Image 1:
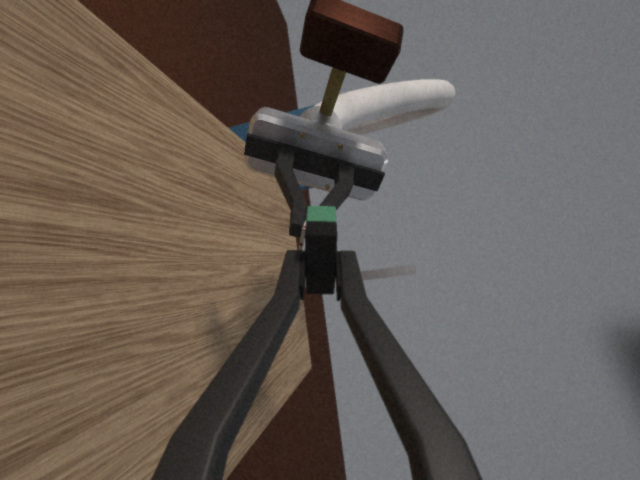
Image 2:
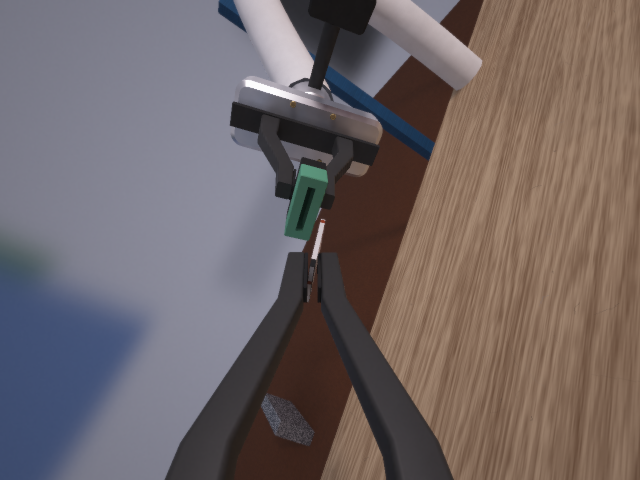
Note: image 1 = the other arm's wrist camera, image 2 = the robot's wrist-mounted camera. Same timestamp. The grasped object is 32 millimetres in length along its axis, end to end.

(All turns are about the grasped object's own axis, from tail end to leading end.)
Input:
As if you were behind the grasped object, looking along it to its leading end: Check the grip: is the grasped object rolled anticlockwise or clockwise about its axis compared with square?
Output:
Clockwise
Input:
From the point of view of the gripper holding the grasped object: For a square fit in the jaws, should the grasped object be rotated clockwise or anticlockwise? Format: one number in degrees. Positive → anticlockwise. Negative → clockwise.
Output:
+6
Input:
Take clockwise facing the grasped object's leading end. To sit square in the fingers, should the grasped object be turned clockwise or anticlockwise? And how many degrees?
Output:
6 degrees clockwise
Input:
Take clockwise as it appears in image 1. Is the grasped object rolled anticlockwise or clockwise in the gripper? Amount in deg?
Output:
6 degrees anticlockwise
